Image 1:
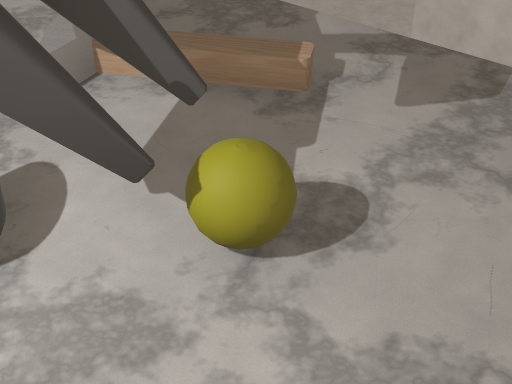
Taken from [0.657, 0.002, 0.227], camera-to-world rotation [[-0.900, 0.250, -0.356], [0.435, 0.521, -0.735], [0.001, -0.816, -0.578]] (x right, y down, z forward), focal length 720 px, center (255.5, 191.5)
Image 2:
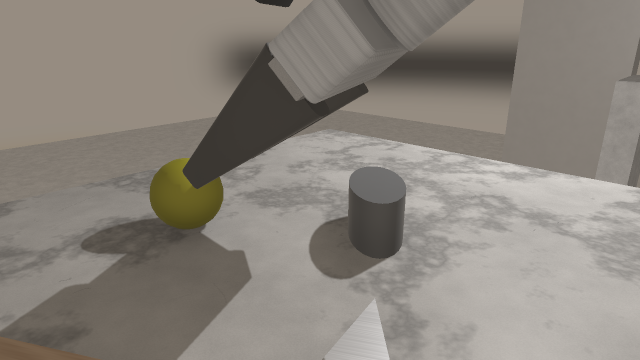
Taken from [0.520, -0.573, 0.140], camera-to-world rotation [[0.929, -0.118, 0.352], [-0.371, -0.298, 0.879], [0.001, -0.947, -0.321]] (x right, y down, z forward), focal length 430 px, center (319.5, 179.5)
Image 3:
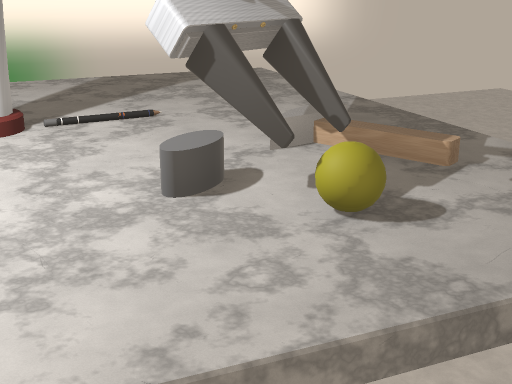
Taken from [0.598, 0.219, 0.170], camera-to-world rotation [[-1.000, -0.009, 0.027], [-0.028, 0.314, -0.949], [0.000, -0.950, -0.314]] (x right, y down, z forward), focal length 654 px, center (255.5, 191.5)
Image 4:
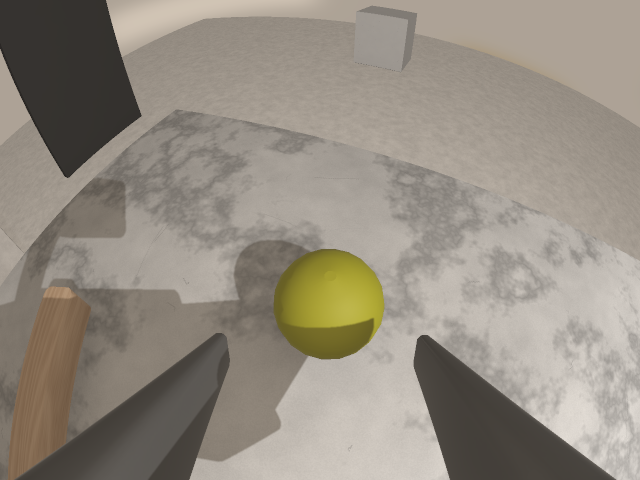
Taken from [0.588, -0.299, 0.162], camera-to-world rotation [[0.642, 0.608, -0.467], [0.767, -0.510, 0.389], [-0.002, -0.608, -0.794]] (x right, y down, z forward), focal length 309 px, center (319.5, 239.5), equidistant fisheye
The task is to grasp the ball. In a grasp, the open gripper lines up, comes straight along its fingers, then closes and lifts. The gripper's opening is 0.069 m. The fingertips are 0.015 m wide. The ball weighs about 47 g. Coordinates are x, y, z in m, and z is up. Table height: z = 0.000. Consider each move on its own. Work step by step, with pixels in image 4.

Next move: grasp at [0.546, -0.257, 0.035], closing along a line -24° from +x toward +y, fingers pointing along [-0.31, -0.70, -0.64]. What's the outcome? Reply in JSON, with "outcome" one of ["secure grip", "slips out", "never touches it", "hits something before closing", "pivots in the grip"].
Open fingertips: [312, 248] and [357, 379]
Their height above the table: 0.035 m
Way in: clear.
The fingers overlap it by 0.021 m from their tips.
Width at the pads: 0.051 m
Once gripped, the pads press on it about 15° from head-on.
Weight: about 47 g
Center of mass: [328, 304]
The pads can hold that.
Answer: {"outcome": "secure grip"}

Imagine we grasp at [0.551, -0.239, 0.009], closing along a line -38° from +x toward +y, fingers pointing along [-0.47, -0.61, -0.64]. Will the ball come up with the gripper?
Open fingertips: [356, 262] and [368, 377]
Their height above the table: 0.009 m
Way in: clear.
The fingers overlap it by 0.016 m from their tips.
They only catch its edge, so the first finger pushes it aside.
Answer: No

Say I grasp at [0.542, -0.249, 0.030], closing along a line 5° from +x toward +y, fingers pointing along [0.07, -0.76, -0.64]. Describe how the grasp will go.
Open fingertips: [292, 255] and [396, 343]
Their height above the table: 0.030 m
Way in: clear.
The fingers overlap it by 0.020 m from their tips.
Width at the pads: 0.050 m
Once gripped, the pads press on it about 10° from head-on.
Weight: about 47 g
Center of mass: [328, 304]
The pads can hold that.
Answer: It's held firmly, and lifts cleanly.

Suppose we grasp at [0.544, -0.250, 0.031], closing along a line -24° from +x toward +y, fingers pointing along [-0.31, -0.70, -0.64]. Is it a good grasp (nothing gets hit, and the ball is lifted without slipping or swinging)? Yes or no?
Open fingertips: [320, 242] and [365, 366]
Their height above the table: 0.031 m
Way in: clear.
The fingers overlap it by 0.020 m from their tips.
Width at the pads: 0.050 m
Once gripped, the pads press on it about 20° from head-on.
Weight: about 47 g
Center of mass: [328, 304]
The pads can hold that.
Answer: Yes

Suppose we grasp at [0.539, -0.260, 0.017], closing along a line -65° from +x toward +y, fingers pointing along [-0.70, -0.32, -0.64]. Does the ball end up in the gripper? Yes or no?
Open fingertips: [286, 375] and [345, 264]
Their height above the table: 0.017 m
Way in: clear.
The fingers overlap it by 0.035 m from their tips.
Width at the pads: 0.053 m
Once gripped, the pads press on it head-on.
Weight: about 47 g
Center of mass: [328, 304]
The pads can hold that.
Answer: Yes
